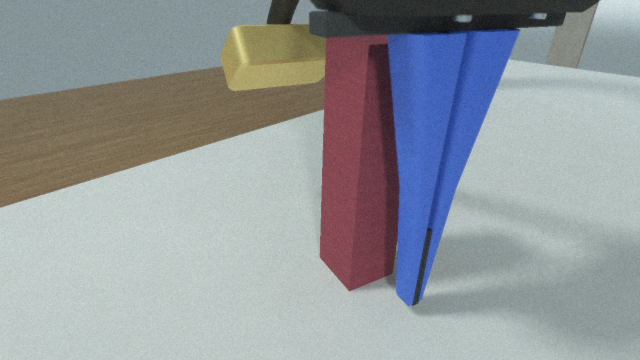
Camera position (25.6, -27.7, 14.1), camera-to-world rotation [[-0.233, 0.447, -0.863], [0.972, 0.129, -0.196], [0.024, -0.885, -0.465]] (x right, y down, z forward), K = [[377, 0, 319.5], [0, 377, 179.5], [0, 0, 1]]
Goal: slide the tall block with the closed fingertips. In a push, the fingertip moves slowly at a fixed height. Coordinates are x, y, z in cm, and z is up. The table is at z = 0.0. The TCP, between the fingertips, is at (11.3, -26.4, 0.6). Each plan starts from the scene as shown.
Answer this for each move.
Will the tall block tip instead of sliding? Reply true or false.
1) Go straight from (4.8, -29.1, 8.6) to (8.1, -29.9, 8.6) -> true
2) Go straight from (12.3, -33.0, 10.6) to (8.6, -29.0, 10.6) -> true
